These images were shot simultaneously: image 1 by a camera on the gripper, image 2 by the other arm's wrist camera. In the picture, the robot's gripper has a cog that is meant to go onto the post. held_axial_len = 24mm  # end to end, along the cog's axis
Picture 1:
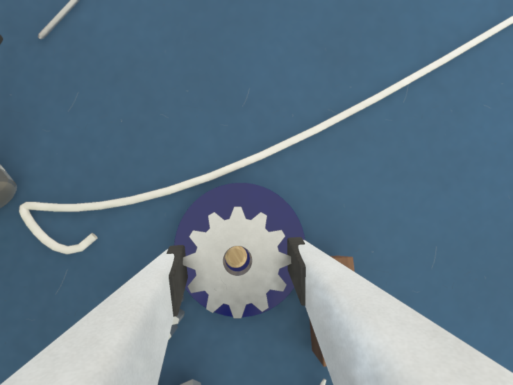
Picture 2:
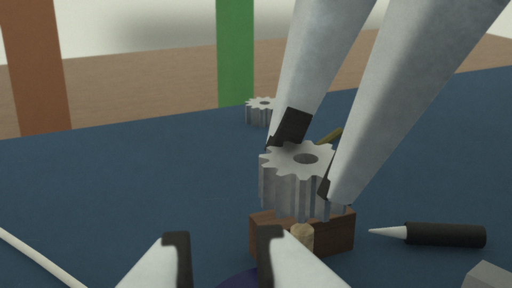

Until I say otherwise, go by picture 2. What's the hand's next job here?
Shift the cog 1.1 mm towards the camera. Then push it straight on.

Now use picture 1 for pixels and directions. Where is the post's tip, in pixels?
[235, 256]

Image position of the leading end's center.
[237, 258]

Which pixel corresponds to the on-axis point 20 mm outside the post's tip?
[235, 257]

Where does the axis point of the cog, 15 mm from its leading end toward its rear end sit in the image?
[237, 259]

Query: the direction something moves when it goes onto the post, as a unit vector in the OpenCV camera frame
[-0.06, 0.19, 0.98]

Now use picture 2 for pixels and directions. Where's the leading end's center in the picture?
[303, 199]

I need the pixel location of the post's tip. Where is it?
[302, 226]

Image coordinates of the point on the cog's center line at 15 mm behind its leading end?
[305, 173]

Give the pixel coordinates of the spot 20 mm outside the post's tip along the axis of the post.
[303, 194]

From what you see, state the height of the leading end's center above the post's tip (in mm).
16.3

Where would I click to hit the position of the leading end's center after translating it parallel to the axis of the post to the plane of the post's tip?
[302, 225]

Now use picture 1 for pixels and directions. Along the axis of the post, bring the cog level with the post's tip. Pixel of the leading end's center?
[237, 257]
